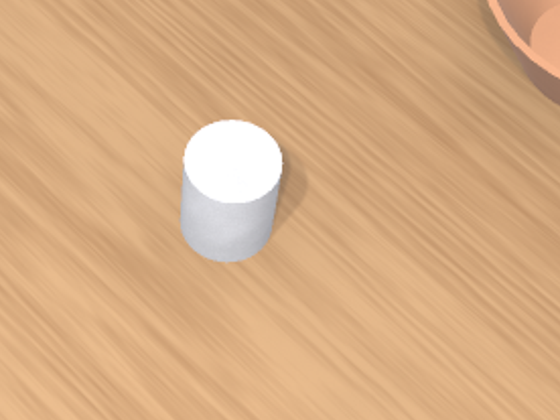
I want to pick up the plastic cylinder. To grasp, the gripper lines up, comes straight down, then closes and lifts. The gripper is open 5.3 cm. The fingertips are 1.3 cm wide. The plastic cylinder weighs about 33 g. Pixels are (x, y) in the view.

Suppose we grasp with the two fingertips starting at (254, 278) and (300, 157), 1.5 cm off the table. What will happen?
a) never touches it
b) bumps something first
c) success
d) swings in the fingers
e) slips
e
